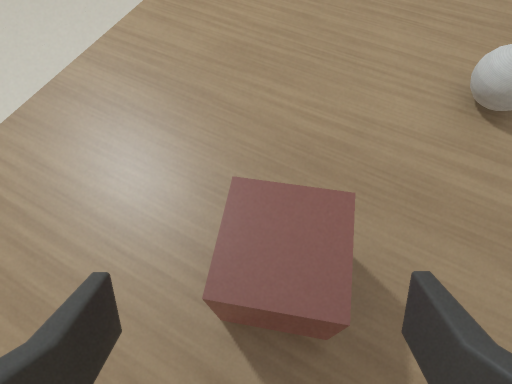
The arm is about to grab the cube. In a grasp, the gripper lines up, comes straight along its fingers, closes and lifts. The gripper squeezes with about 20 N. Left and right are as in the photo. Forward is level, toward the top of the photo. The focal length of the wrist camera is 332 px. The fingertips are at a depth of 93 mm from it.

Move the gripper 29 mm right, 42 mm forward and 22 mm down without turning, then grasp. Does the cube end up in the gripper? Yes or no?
No
